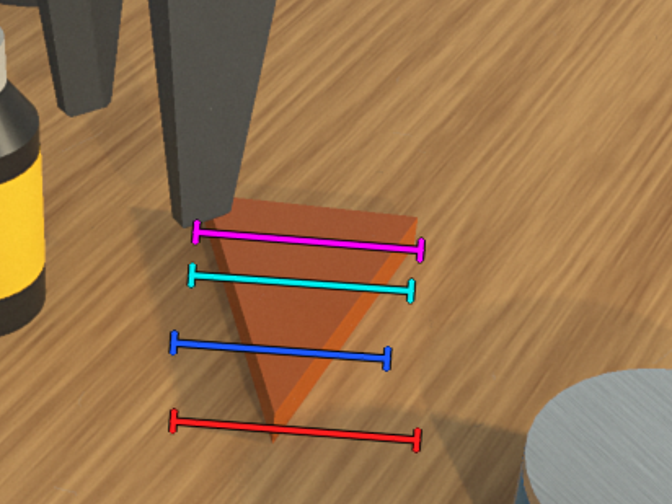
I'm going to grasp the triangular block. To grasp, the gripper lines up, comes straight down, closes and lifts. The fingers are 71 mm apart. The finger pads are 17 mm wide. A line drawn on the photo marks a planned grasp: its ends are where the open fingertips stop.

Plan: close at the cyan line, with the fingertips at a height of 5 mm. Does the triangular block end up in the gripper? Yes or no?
Yes
